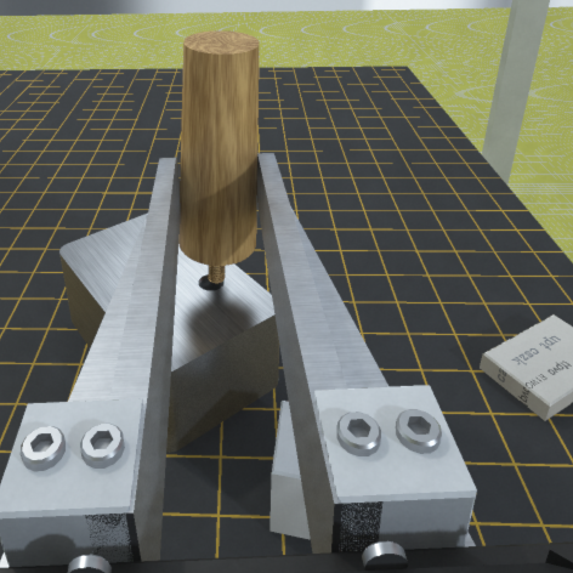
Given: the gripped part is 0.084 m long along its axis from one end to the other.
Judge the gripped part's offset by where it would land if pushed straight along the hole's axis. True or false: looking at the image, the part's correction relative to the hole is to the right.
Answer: False
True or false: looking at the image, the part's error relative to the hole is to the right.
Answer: True
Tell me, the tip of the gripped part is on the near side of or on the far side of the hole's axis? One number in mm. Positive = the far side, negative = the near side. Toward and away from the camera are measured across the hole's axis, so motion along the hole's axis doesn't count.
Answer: +0.7
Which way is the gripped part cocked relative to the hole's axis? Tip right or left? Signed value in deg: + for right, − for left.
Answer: -2.2
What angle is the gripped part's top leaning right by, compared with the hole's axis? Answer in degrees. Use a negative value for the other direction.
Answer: +2.2
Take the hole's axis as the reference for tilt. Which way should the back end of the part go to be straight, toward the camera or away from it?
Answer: Away from the camera, by 2.3°.
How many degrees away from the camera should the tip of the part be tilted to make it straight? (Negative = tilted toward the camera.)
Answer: -2.3°
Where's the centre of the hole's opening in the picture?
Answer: [211, 282]
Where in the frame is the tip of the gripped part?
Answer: [216, 277]
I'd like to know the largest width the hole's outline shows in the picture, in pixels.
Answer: 22
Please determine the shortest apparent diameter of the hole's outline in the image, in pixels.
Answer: 14
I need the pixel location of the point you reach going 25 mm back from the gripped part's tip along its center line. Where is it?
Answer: [217, 218]
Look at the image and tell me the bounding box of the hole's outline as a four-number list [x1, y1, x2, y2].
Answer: [200, 275, 222, 289]
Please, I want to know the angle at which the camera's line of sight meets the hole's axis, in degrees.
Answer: 50.6
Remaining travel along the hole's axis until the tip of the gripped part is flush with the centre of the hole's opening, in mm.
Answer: 1.2 mm
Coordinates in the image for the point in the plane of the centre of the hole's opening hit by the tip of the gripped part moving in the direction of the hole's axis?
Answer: [216, 280]
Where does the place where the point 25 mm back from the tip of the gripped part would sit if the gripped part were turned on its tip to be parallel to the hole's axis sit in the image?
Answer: [214, 216]
